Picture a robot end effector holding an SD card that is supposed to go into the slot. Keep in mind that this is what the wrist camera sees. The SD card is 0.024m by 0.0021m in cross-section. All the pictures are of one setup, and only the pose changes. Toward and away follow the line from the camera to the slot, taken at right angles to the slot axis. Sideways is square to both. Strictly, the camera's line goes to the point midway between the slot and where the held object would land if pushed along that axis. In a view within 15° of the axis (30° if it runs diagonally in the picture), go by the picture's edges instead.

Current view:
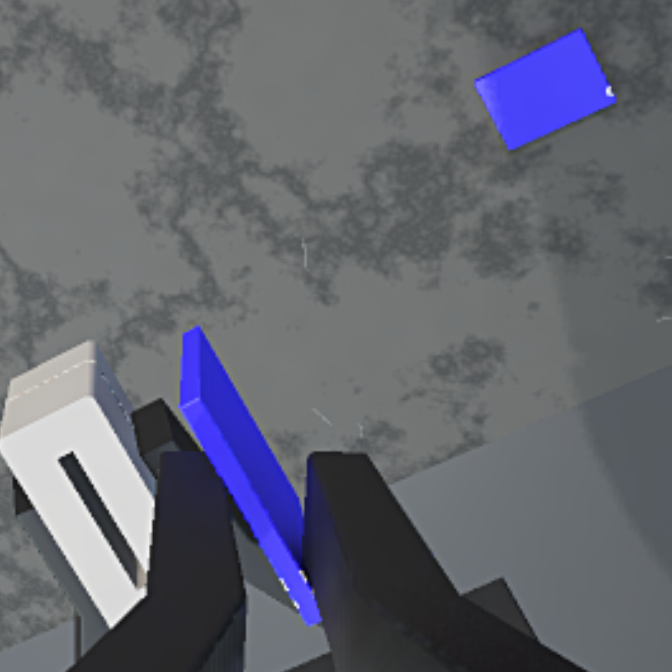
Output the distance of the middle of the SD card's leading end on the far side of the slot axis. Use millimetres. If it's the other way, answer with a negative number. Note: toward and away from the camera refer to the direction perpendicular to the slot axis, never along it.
-26
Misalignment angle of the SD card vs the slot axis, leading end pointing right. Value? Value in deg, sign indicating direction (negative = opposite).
+3
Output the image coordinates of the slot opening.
[105, 522]
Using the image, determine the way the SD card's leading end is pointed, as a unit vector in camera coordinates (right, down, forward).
[0.10, -0.23, 0.97]
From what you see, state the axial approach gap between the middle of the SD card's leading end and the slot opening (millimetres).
26

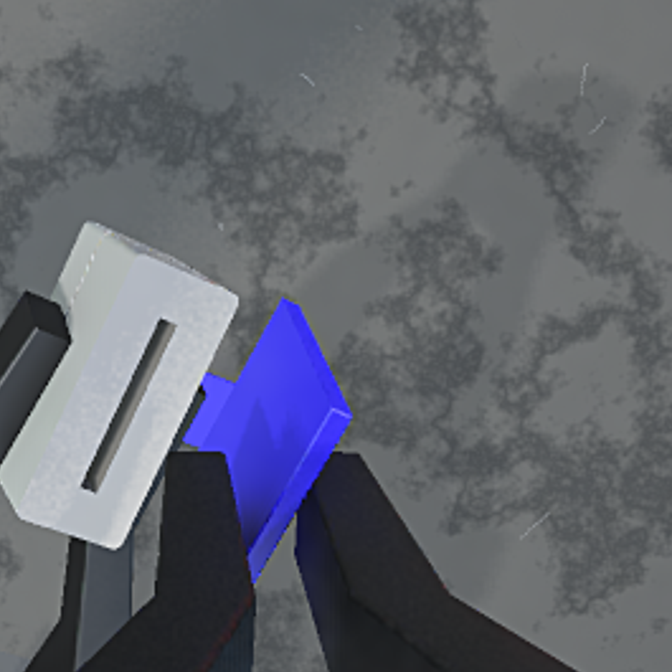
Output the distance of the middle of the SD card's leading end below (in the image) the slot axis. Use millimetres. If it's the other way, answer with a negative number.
-7
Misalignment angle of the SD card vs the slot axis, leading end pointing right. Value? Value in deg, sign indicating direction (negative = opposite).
+17
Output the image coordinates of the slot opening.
[128, 407]
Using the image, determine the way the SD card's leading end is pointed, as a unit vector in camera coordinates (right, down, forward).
[0.03, -0.35, 0.94]
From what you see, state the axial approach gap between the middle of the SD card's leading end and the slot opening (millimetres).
17

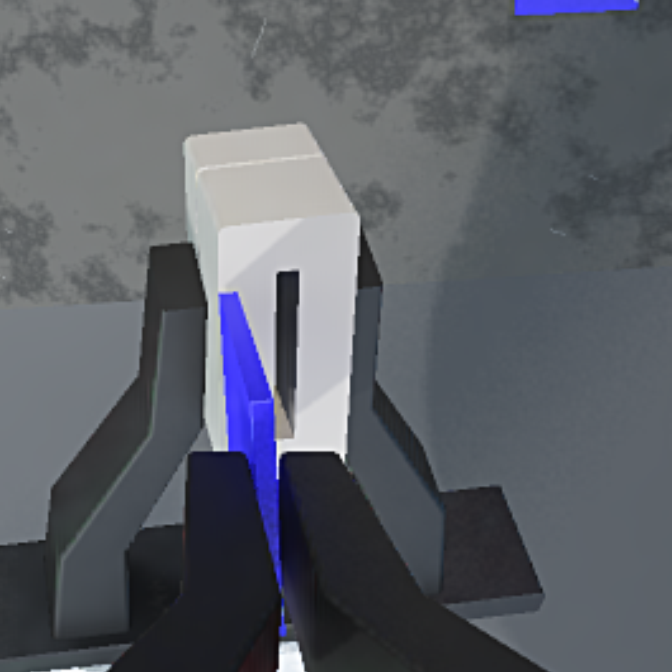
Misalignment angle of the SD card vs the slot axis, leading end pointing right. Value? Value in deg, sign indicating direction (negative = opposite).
+1
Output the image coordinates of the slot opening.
[285, 359]
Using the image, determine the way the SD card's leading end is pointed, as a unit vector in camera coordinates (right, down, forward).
[0.03, -0.35, 0.94]
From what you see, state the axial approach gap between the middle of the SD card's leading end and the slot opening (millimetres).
4

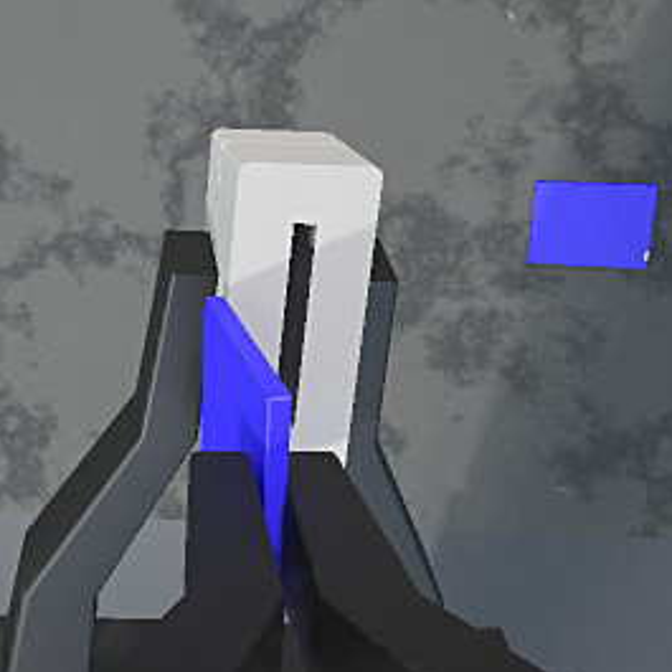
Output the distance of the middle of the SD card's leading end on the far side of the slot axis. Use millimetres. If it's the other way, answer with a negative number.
+3
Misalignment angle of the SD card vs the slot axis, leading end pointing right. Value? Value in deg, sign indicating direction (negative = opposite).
-3
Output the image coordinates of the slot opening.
[293, 329]
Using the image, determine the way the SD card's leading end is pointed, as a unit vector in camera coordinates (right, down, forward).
[-0.07, -0.33, 0.94]
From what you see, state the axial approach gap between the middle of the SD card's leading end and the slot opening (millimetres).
0

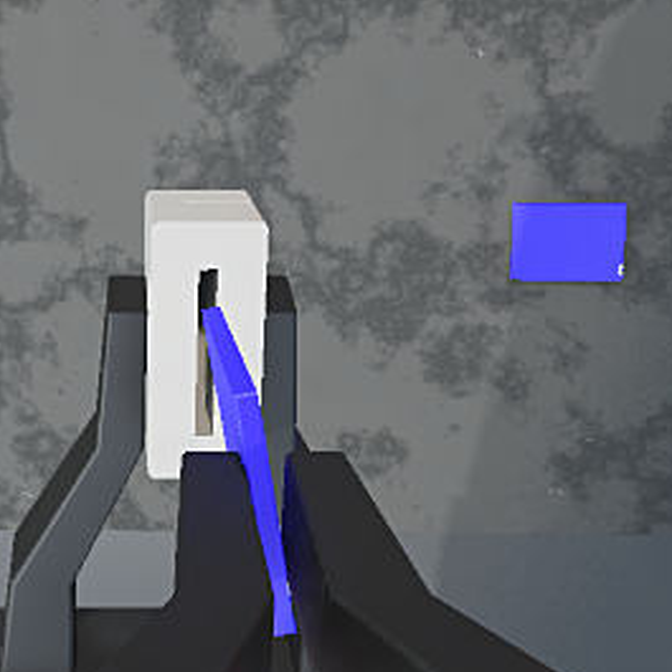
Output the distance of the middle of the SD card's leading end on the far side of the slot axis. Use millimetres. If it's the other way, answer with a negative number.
-3
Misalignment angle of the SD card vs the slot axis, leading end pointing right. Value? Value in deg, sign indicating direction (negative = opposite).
-1
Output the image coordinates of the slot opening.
[206, 354]
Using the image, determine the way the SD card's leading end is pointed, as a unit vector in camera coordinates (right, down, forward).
[0.01, -0.28, 0.96]
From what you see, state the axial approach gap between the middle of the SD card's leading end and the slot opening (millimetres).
28

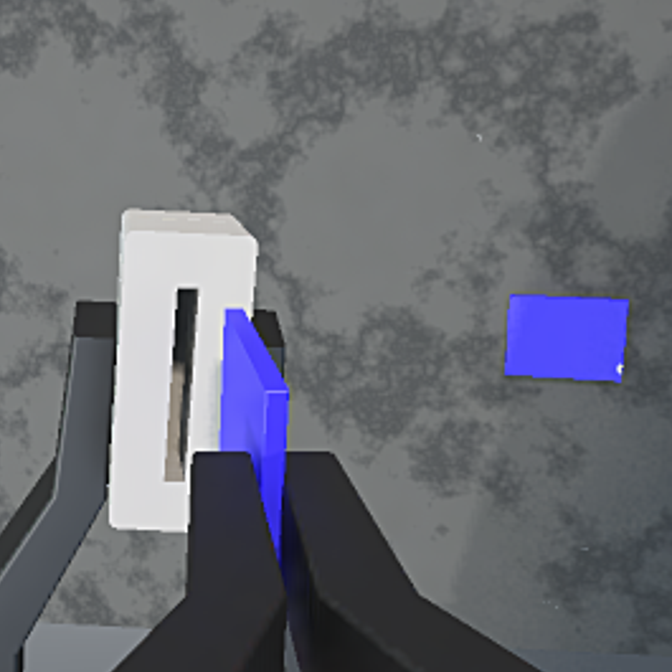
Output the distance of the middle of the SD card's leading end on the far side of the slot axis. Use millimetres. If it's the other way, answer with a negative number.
+2
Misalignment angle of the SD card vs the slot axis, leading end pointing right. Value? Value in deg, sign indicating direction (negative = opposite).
0
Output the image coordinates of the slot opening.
[181, 386]
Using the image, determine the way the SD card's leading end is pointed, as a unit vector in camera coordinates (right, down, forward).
[0.01, -0.27, 0.96]
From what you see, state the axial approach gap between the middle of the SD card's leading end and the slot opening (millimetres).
8

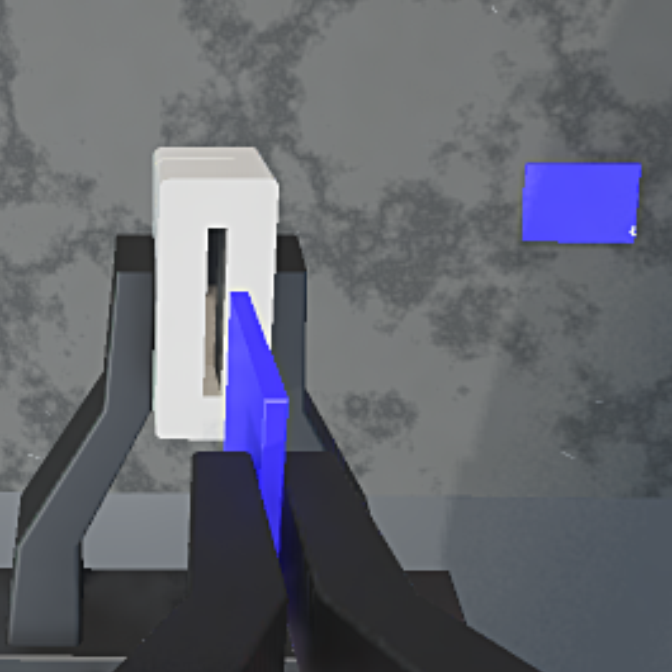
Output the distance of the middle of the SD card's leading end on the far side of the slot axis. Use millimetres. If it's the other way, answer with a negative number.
0
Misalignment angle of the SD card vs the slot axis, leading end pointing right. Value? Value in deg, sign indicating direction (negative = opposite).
0
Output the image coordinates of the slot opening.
[214, 314]
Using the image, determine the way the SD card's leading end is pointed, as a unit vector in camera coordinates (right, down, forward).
[0.03, -0.35, 0.94]
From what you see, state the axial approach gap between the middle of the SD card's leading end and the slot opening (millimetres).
28

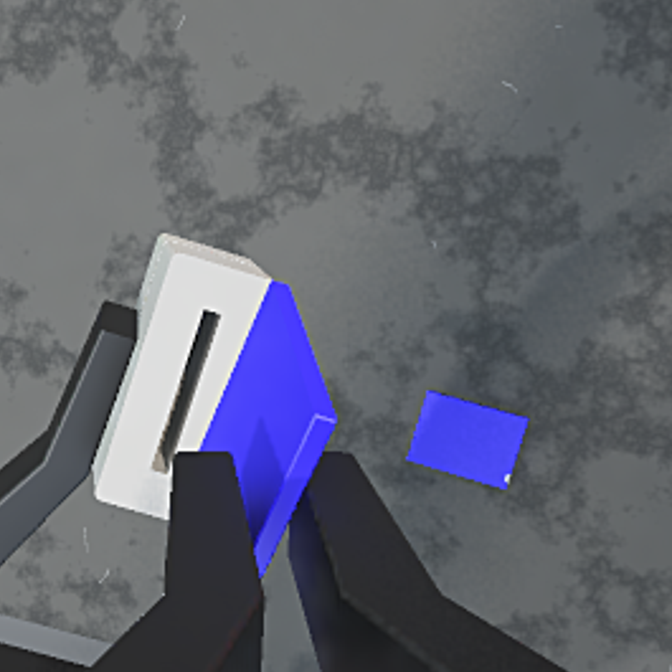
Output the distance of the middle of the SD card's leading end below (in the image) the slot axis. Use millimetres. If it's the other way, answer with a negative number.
-10
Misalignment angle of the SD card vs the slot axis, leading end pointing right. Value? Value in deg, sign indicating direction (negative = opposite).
+2
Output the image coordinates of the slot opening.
[185, 393]
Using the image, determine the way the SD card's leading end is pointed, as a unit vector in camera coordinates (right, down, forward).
[0.03, -0.43, 0.90]
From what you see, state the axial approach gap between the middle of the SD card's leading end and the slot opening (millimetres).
31
